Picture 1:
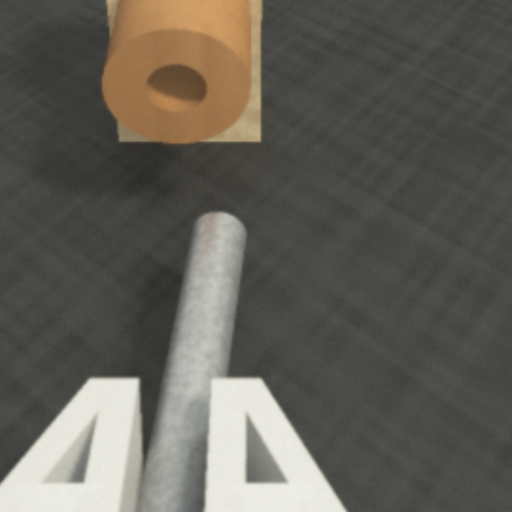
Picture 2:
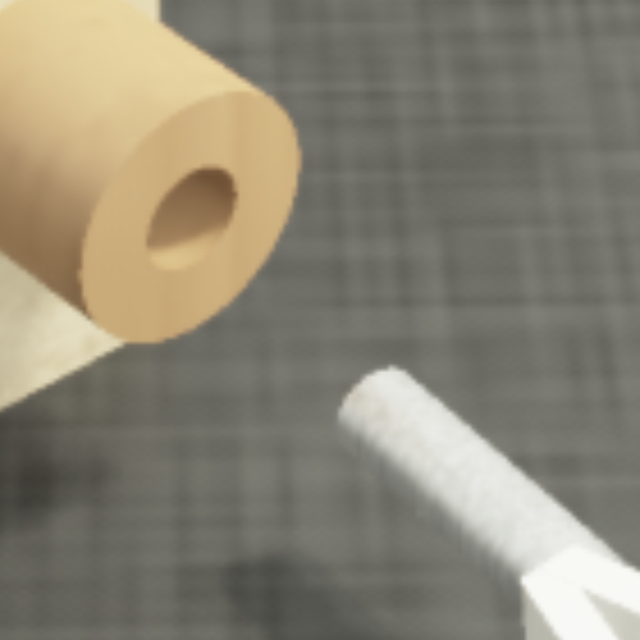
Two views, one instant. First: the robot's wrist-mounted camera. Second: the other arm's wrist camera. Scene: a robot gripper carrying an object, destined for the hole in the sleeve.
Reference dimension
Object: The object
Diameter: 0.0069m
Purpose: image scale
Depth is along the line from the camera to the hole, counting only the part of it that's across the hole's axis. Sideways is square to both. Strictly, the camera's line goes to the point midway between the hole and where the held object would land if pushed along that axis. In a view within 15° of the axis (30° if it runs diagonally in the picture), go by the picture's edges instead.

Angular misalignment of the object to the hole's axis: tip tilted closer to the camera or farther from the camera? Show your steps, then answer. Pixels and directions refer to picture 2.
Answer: Tip at (369, 405)
10 mm back along its center line: (454, 480)
If it were straight, that would be at (466, 476)
The difference has a component of 6.4 px closer to the camera
At about 7.59 px/mm, that's 6.4 / 7.59 = 0.8 mm
Its back end leans asin(0.8 / 10) = 5° that way, so its tip points farther from the camera
Answer: Farther
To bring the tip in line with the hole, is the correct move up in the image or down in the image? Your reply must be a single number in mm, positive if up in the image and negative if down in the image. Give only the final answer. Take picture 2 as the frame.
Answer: 3.3
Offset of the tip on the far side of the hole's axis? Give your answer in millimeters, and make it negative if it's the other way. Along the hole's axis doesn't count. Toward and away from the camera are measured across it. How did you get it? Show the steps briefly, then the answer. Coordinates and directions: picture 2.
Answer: Picture 2: tip at (369, 405), hole at (192, 218)
Picture 1: tip at (220, 227), hole at (176, 88)
Let g be the gap along the axis, d the offset away from picture 2's camera, and s the offset downward in picture 2
s ≈ 3.3 mm
In picture 2 it looks 18.0 mm out along the axis: 0.8 g + 0.6 d = 18.0
In picture 1 it looks 7.4 mm across the axis (right is positive): 0.72 d - 0.69 s = 7.4
Solving: g = 12.4 mm, d = 13.4 mm
Answer: 13.4
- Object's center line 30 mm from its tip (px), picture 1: (181, 459)
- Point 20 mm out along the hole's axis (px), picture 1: (164, 204)
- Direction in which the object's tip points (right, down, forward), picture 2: [-0.61, -0.45, 0.65]
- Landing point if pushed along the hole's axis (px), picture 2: (255, 322)
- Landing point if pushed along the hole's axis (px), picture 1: (222, 157)
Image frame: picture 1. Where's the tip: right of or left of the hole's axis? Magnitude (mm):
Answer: Right, 7.0 mm
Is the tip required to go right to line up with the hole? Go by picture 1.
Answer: No
